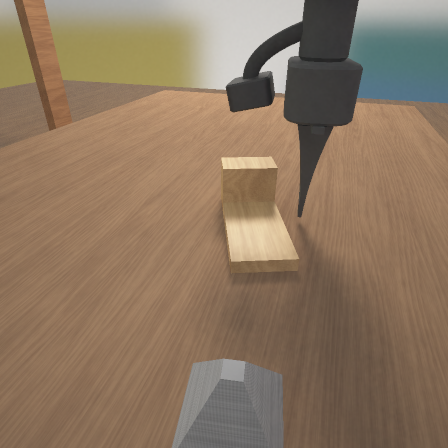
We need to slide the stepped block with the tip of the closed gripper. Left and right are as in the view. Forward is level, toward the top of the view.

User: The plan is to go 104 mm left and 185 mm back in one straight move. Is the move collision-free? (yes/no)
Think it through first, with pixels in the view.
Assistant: Path of the gripper's tip: [299, 216] to [188, 367]
Height above the table: 6 mm to 6 mm
After 37 mm, a finger hits the stepped block at [286, 229].
Answer: no
